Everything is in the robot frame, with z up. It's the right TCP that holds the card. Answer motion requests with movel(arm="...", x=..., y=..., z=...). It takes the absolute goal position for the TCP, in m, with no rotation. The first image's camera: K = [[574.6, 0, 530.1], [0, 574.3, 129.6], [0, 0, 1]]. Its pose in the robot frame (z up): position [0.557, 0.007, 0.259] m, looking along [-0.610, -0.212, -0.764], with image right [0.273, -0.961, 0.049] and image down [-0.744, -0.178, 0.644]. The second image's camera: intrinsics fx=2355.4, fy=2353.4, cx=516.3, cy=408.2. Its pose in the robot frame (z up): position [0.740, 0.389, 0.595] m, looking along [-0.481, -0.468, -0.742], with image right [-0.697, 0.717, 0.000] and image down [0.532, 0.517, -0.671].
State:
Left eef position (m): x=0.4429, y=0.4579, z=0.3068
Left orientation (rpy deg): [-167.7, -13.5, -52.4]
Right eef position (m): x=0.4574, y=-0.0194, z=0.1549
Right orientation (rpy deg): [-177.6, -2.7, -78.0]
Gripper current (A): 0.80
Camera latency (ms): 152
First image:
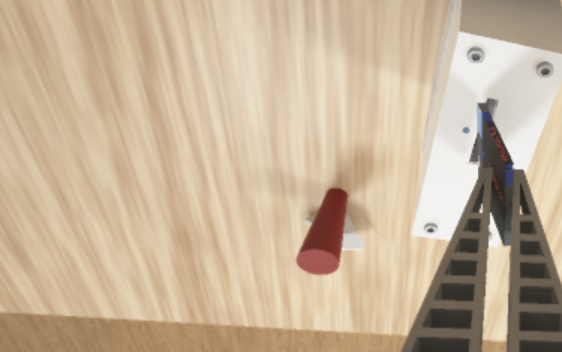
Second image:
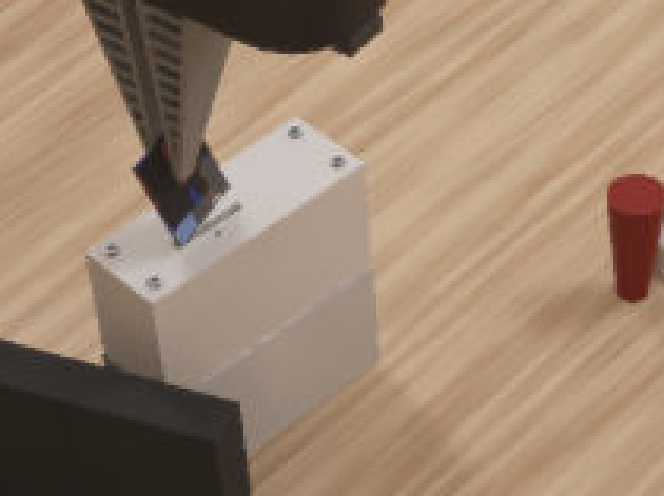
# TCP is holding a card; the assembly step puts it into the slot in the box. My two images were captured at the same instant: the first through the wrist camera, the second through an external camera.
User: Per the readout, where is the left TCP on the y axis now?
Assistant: 0.4579
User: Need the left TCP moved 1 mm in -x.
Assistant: movel(arm="left", x=0.4419, y=0.4579, z=0.3068)
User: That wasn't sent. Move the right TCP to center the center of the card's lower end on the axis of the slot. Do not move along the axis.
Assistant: movel(arm="right", x=0.4566, y=-0.0198, z=0.1549)
